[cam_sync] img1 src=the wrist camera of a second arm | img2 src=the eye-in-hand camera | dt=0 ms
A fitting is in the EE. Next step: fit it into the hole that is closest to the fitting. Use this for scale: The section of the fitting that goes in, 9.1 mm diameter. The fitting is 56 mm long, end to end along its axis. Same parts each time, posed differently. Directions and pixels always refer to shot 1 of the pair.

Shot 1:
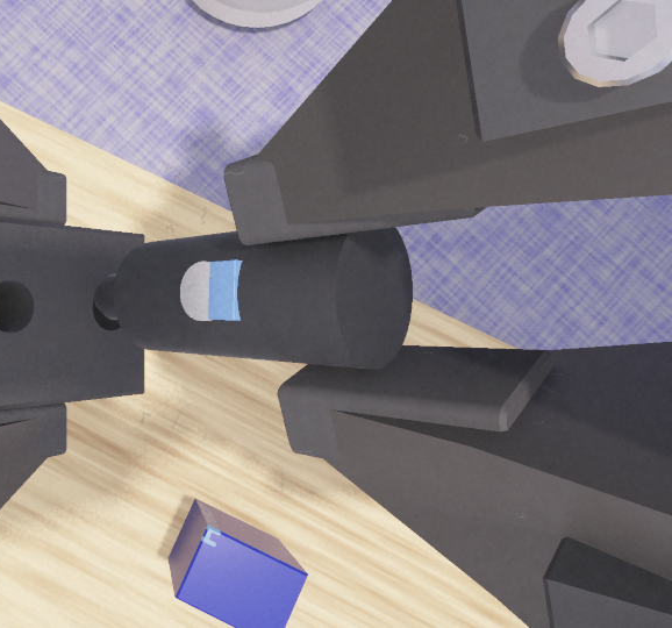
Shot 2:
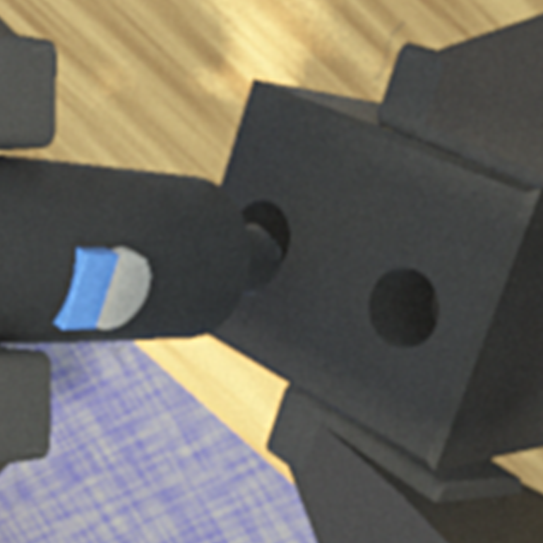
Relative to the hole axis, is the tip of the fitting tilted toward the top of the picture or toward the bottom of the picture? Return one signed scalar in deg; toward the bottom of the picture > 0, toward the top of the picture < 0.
-0.6
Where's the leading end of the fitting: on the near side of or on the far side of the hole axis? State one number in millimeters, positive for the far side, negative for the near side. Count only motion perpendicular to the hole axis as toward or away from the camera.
-3.3

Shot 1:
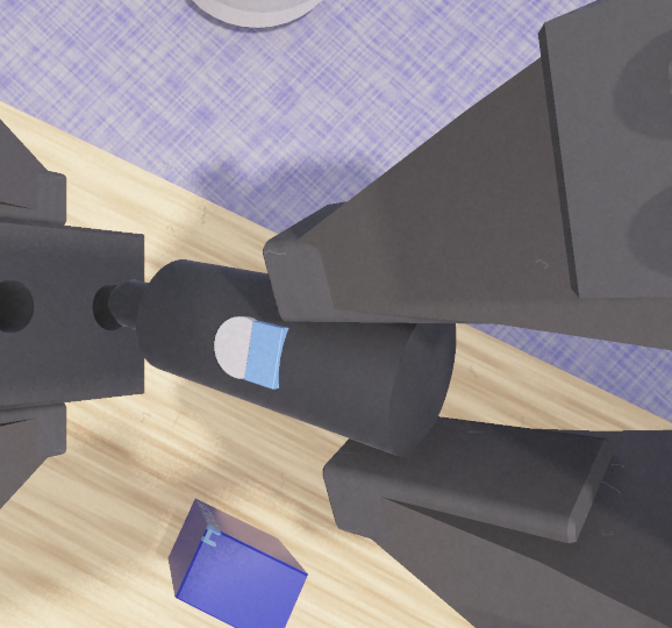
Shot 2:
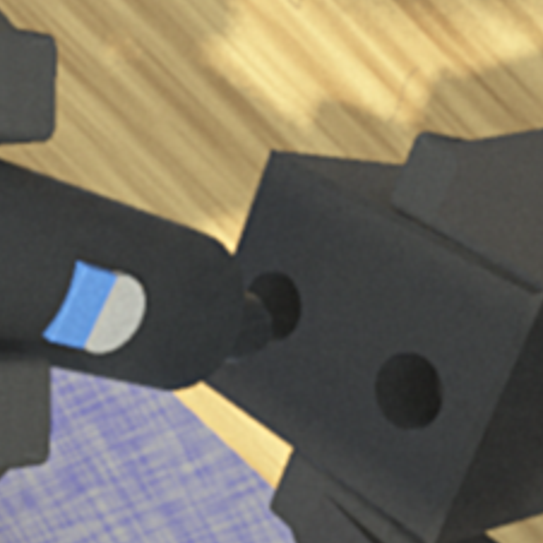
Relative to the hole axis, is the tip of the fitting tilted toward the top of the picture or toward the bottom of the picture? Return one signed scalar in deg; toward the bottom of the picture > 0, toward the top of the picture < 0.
-11.4
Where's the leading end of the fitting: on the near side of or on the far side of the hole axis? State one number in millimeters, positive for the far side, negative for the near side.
-4.4

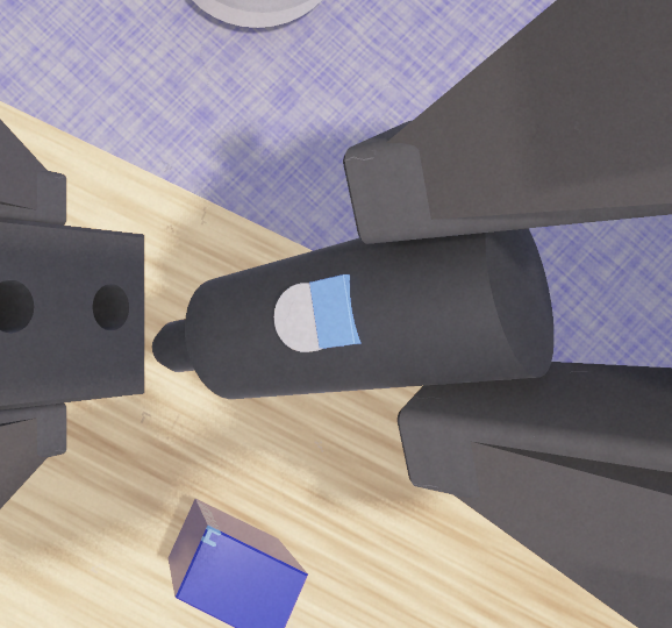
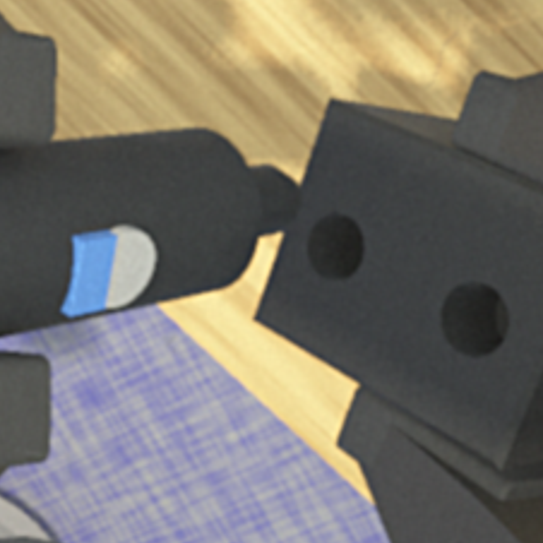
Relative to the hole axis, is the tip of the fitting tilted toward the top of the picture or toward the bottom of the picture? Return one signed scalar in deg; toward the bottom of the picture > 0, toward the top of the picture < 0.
9.6
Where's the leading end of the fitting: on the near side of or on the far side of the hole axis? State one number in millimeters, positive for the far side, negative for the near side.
-2.2

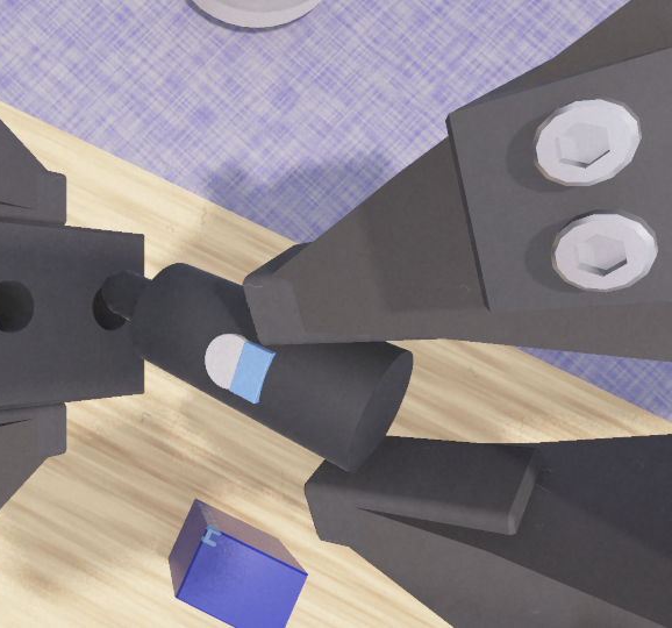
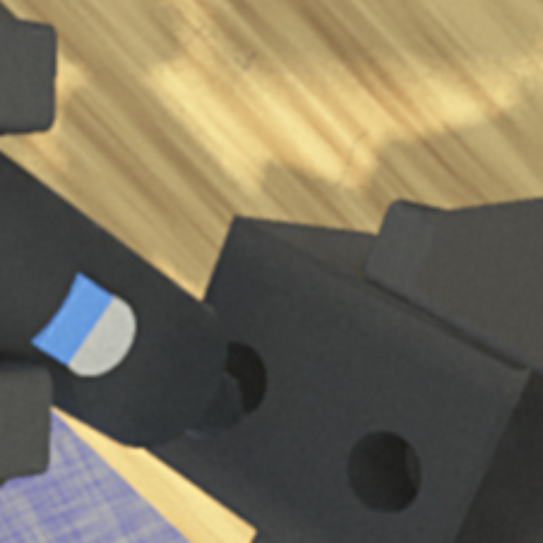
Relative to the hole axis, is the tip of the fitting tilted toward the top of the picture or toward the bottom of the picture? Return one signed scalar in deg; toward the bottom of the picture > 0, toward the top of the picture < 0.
-21.4
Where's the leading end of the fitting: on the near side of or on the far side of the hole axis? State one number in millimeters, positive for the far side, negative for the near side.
-1.1

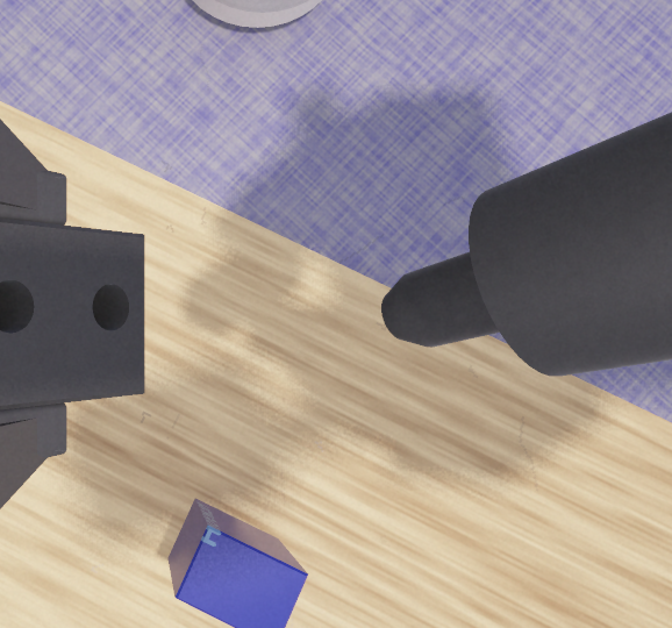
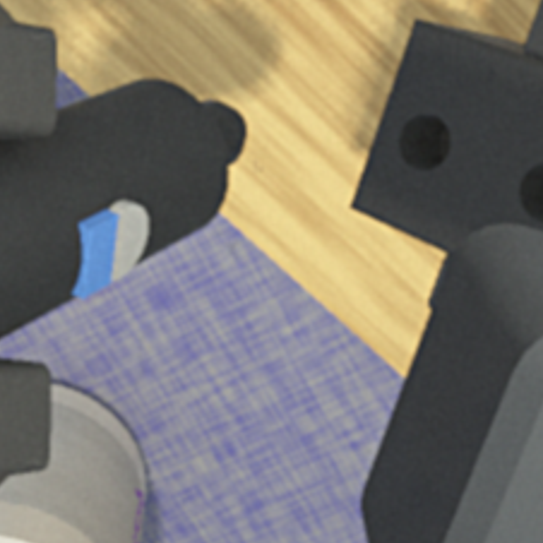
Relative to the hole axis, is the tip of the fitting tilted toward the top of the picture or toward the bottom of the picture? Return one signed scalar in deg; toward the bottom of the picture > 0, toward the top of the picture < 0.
14.9
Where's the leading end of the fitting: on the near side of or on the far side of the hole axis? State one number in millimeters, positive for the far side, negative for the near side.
-4.5

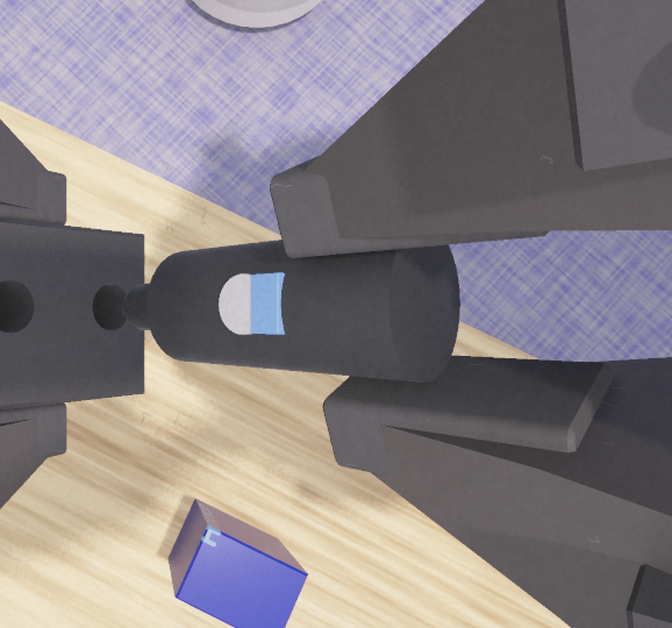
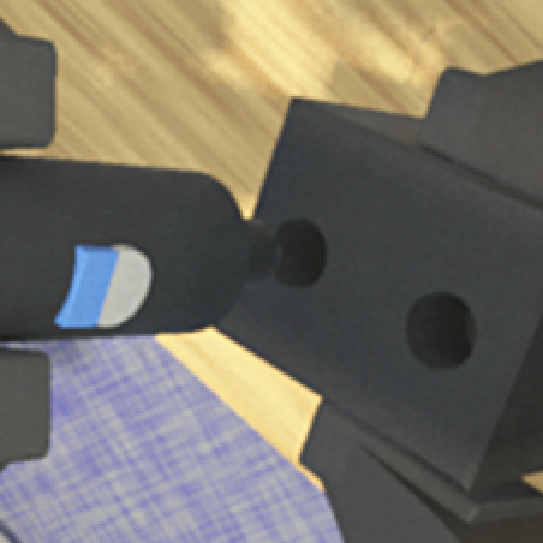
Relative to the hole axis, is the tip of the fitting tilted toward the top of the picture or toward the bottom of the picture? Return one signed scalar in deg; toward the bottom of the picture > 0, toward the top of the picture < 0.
0.0
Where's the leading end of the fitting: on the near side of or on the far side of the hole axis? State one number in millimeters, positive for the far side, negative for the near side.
0.0
